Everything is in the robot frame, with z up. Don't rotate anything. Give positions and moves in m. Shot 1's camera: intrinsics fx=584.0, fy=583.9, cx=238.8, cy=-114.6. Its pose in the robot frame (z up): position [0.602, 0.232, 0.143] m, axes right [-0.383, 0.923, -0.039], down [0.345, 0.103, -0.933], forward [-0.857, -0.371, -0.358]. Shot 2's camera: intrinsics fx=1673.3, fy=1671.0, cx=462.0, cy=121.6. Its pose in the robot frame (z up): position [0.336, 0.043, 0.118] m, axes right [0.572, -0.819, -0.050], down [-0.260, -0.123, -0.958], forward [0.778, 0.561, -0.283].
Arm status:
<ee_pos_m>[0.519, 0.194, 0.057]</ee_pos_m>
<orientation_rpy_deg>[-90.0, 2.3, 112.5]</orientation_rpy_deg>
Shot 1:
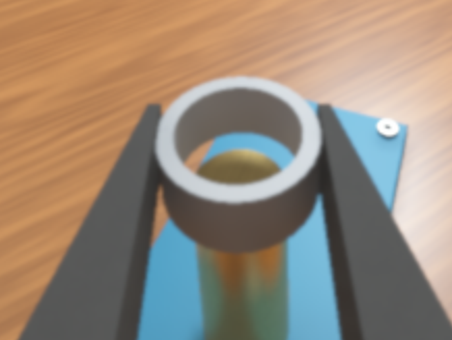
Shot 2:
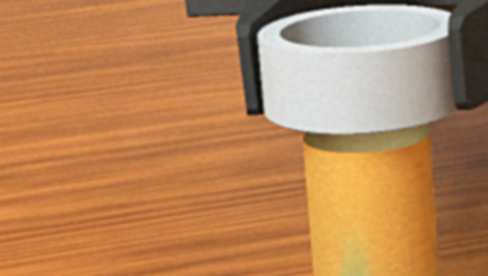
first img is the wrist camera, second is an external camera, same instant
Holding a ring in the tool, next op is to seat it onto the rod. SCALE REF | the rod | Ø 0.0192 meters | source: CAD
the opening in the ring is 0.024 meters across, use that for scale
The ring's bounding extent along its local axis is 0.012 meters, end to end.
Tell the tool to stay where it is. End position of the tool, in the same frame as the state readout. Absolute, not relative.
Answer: [0.519, 0.194, 0.057]
